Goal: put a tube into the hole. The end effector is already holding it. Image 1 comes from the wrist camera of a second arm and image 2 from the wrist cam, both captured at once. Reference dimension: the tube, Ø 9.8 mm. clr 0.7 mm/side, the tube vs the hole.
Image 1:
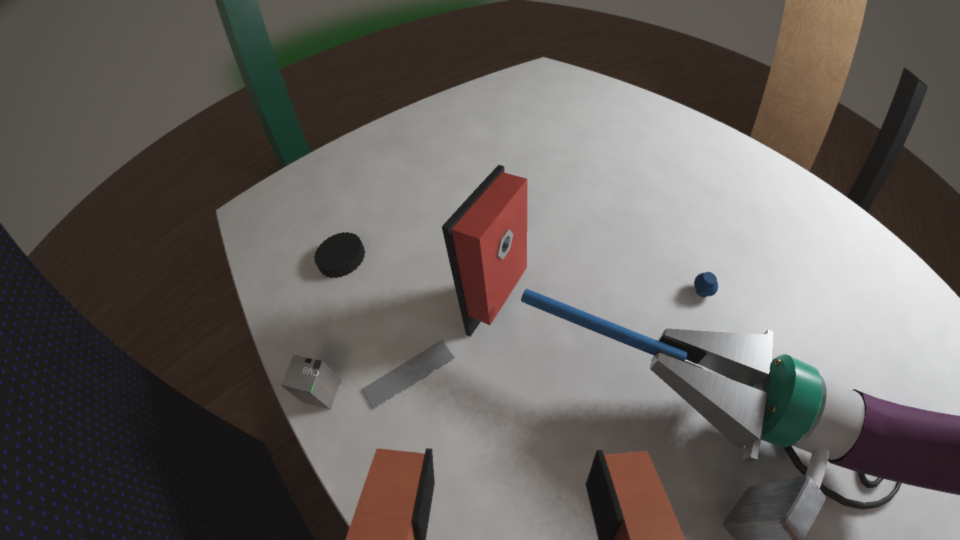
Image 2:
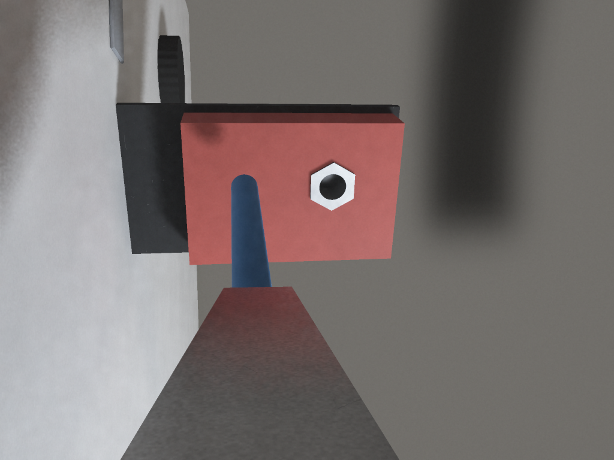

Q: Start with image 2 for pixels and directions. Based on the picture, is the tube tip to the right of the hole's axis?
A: no
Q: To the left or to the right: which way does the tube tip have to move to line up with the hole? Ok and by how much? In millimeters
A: 33 mm right
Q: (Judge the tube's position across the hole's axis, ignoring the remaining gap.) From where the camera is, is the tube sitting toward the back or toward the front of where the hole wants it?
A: front
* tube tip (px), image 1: x=524, y=295
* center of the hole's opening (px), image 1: x=505, y=244
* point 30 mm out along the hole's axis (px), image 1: x=550, y=260
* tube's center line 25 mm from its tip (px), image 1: x=557, y=308
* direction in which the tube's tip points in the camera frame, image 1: [-0.86, -0.34, 0.39]
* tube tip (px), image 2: x=244, y=187
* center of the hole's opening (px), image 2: x=332, y=187
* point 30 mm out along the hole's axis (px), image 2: x=346, y=215
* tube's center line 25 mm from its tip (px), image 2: x=246, y=212
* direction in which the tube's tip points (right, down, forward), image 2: [-0.14, -0.40, 0.91]
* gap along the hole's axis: 16 mm
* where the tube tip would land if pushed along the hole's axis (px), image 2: x=243, y=173
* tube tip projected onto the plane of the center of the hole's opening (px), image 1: x=503, y=286
